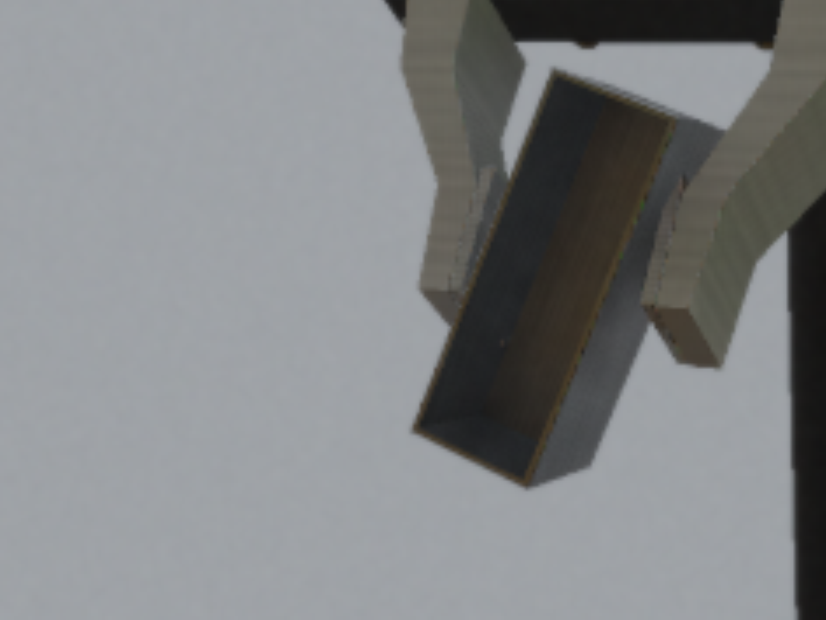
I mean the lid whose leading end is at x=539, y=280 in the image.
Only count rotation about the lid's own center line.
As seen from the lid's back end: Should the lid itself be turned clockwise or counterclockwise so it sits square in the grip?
Clockwise

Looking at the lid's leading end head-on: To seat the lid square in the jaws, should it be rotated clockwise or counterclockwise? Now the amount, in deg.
Counterclockwise, 19.2 deg
